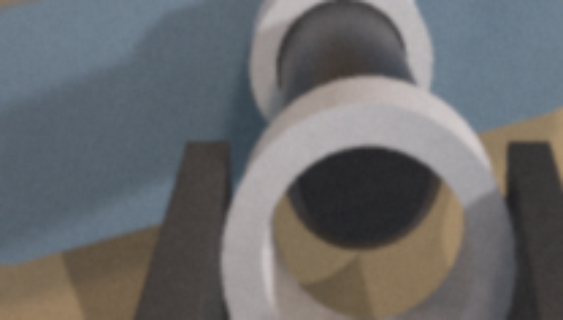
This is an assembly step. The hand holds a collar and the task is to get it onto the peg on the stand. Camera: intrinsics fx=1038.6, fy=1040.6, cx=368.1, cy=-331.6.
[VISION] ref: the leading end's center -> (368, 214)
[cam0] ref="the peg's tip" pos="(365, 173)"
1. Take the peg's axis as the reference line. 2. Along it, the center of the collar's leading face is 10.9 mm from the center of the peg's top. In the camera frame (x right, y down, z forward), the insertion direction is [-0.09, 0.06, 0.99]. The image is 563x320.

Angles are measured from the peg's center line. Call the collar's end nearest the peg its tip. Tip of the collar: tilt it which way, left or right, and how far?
4° to the left

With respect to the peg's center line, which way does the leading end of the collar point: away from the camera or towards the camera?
away

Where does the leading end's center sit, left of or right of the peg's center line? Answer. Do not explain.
left

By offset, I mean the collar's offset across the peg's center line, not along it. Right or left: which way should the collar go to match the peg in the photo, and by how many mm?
Right, 0.6 mm

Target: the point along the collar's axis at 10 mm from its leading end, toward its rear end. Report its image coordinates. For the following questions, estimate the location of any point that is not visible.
(368, 244)

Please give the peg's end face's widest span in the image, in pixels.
140 px

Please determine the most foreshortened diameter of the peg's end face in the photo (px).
132 px

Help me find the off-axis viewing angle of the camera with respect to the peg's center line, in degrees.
23°

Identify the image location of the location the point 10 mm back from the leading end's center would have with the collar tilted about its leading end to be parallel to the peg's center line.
(376, 253)

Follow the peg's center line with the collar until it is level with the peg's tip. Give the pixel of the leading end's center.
(361, 178)
